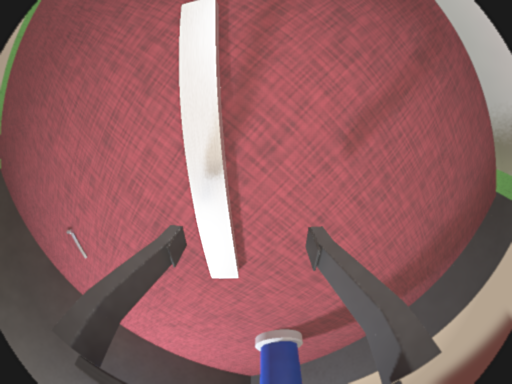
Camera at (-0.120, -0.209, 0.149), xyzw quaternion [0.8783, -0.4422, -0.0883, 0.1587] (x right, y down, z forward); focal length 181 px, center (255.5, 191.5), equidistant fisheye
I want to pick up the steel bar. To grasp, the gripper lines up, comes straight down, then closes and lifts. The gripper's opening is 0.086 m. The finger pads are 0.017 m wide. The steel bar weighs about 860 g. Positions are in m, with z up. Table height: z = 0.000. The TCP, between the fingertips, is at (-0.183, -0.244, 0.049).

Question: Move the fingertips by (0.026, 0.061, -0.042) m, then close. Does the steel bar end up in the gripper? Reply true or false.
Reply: true

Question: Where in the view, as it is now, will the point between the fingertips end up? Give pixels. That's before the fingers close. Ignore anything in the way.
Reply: (206, 146)

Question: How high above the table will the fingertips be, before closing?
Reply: 0.006 m

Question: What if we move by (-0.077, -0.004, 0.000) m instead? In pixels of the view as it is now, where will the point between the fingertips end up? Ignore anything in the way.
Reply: (201, 291)

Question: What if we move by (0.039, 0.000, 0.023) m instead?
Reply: (286, 213)

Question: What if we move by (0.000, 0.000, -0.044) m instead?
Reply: (247, 209)

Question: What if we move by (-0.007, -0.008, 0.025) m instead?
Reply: (246, 275)

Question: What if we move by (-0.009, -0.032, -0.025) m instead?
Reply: (270, 246)

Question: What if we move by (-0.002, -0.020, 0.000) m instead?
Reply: (265, 253)

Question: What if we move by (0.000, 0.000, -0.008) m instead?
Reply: (245, 231)

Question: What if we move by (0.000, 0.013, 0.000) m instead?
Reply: (228, 228)
